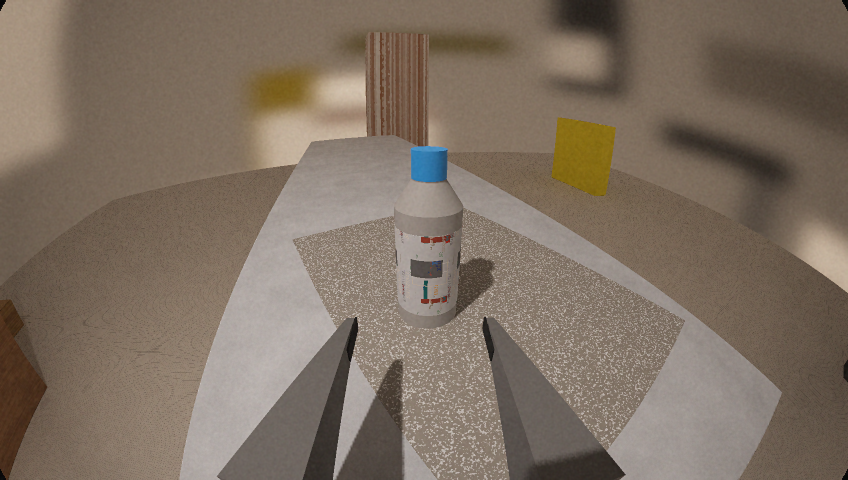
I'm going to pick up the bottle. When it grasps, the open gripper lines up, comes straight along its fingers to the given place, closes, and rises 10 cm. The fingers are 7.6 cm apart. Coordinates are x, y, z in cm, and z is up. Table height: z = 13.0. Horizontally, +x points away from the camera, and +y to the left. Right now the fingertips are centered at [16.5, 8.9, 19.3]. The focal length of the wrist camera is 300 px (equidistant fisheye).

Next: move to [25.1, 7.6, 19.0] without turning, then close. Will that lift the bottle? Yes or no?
Yes

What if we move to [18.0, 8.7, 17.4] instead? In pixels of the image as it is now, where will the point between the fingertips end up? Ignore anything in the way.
[423, 330]

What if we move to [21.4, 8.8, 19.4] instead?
[421, 278]

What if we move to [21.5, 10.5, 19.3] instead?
[399, 278]

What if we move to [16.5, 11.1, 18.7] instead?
[383, 331]

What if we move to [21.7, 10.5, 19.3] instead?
[399, 277]

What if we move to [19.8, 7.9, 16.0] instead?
[433, 328]

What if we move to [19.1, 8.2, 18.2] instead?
[430, 310]

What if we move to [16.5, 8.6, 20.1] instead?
[424, 314]
